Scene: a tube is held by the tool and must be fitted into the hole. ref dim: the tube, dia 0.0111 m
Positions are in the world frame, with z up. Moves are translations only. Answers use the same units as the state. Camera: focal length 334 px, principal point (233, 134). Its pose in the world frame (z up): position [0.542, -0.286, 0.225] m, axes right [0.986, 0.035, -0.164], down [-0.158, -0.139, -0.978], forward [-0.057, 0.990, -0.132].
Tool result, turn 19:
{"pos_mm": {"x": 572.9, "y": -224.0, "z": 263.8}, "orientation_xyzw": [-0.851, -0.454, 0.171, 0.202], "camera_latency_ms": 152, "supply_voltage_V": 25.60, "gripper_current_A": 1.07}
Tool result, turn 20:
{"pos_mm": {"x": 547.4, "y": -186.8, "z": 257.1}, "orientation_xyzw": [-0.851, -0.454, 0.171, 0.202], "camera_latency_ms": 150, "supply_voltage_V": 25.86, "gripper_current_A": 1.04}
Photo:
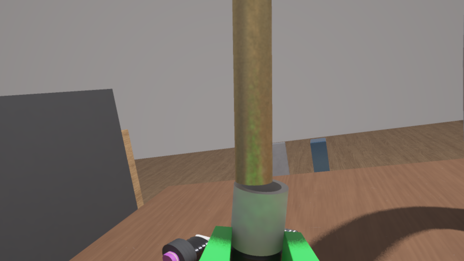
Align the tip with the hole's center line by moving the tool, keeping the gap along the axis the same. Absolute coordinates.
{"x": 549.7, "y": -184.7, "z": 256.6}
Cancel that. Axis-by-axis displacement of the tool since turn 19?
{"x": -25.5, "y": 37.2, "z": -6.7}
